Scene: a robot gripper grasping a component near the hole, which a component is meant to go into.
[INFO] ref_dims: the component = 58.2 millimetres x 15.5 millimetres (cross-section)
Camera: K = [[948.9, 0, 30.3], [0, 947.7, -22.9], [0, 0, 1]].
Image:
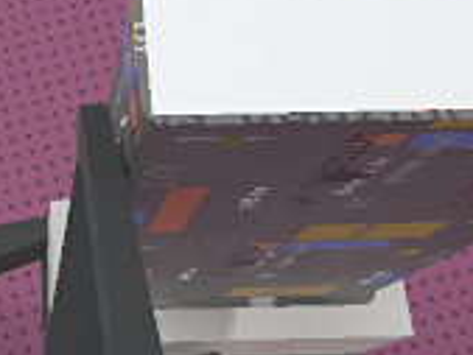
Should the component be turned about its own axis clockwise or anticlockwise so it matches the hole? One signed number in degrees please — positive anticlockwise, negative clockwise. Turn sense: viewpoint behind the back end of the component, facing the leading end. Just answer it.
0
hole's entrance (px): (227, 266)
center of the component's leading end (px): (226, 256)
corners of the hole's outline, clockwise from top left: (81, 229), (362, 222), (377, 304), (85, 311)
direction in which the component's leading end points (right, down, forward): [-0.01, 0.46, 0.89]
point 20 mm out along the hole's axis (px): (247, 246)
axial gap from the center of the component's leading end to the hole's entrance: 9 mm
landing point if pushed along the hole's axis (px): (218, 264)
